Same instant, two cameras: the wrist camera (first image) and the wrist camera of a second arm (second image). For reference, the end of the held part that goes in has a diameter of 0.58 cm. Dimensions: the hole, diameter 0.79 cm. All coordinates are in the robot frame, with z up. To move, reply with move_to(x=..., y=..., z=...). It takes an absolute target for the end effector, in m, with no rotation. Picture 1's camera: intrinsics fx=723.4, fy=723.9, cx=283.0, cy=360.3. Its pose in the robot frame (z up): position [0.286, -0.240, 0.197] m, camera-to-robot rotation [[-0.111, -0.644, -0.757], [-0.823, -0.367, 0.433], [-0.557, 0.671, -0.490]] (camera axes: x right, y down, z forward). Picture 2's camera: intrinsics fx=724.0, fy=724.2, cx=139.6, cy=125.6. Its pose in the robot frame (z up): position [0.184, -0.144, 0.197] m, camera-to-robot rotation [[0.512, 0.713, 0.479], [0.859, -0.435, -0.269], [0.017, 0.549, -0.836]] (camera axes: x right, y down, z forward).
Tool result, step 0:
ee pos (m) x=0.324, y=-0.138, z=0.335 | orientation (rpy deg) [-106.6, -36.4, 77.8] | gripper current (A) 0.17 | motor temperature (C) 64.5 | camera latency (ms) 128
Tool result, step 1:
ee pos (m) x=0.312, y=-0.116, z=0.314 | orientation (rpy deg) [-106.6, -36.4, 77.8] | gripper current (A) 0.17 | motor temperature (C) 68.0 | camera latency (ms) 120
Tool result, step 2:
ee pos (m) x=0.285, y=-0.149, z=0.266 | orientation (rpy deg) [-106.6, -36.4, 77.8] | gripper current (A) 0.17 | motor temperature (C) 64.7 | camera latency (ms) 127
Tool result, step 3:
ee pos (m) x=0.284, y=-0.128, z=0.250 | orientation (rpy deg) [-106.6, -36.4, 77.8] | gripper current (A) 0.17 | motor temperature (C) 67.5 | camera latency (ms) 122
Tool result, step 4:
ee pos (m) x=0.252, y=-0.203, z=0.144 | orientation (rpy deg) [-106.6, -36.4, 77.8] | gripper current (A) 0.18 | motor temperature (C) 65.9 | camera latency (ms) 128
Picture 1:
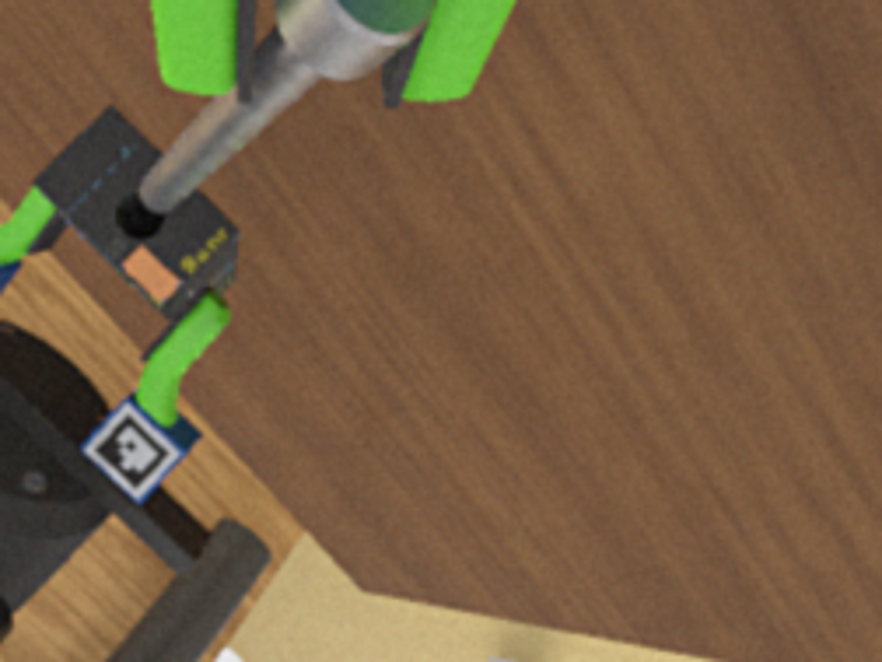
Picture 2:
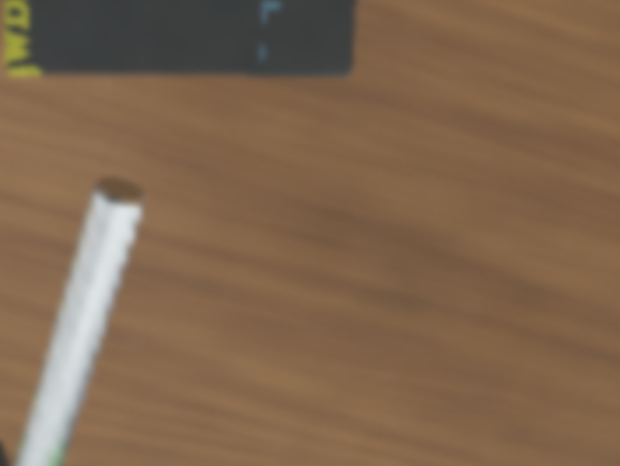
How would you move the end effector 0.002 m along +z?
move_to(x=0.252, y=-0.203, z=0.146)
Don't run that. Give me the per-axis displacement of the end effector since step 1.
x=-0.060, y=-0.087, z=-0.170
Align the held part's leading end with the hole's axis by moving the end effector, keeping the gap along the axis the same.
move_to(x=0.252, y=-0.200, z=0.147)
